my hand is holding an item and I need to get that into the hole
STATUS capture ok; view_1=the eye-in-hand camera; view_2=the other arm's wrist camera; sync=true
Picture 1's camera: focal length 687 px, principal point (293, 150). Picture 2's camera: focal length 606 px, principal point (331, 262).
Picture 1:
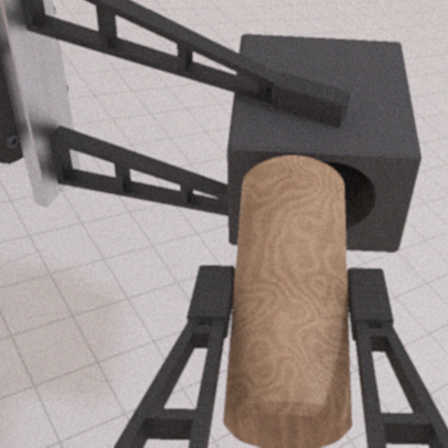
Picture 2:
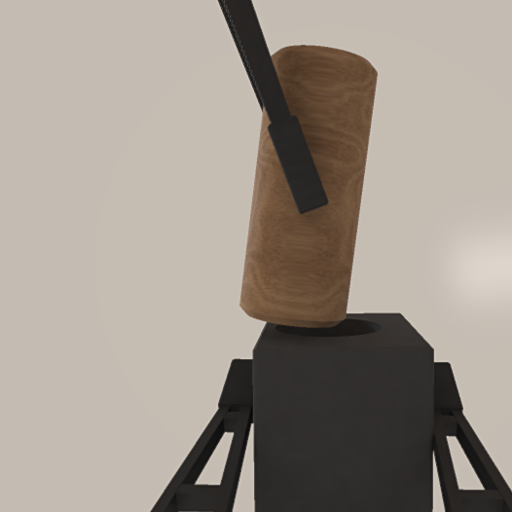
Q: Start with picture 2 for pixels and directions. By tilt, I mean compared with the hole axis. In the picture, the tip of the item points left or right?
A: left
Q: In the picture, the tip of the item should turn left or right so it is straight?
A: right
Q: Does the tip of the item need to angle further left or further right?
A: Further right
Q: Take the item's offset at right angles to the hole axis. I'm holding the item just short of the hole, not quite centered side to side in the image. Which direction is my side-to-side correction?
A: Rightward.
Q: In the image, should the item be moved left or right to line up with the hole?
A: Right
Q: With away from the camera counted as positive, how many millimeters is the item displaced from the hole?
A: -9.6 mm
